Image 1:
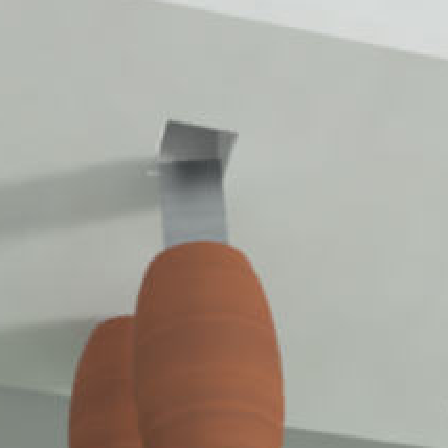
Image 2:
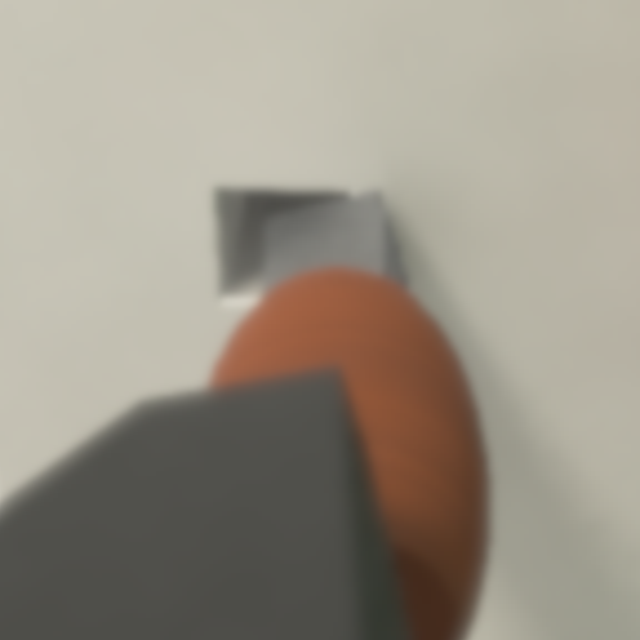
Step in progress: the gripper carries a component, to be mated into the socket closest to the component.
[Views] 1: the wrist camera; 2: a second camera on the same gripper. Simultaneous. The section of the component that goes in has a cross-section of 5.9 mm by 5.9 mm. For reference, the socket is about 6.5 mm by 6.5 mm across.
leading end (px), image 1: (190,180)
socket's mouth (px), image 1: (193,153)
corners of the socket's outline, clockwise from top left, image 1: (167,121), (235,134), (218,184), (152,172)
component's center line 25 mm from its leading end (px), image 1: (209,402)
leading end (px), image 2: (339,251)
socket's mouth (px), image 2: (286,248)
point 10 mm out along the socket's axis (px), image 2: (265,361)
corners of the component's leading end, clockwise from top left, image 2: (265,215), (380,186), (412,287), (300,315)
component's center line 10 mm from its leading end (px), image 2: (340,349)
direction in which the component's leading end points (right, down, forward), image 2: [-0.09, -0.53, 0.84]
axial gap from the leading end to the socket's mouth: 0.6 mm
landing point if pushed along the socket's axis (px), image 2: (340,244)
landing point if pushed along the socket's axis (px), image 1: (190,175)
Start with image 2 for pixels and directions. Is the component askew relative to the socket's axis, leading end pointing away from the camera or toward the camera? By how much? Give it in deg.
away, 6°
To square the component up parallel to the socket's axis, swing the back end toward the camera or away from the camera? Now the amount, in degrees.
away, 6°
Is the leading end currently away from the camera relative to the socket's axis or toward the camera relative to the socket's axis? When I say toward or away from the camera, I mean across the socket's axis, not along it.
toward
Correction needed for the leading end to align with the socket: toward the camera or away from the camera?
away
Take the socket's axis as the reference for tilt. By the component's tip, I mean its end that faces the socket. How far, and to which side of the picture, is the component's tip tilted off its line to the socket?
4° to the left
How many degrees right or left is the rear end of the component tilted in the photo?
4° right.
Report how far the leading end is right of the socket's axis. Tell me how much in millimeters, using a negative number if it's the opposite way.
+2.7
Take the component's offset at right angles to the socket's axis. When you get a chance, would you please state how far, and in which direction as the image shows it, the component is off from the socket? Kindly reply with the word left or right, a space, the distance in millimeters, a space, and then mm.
right 2.7 mm
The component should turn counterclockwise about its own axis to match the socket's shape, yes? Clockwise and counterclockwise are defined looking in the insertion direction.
no
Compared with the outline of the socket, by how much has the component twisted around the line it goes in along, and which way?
Anticlockwise, 15°.
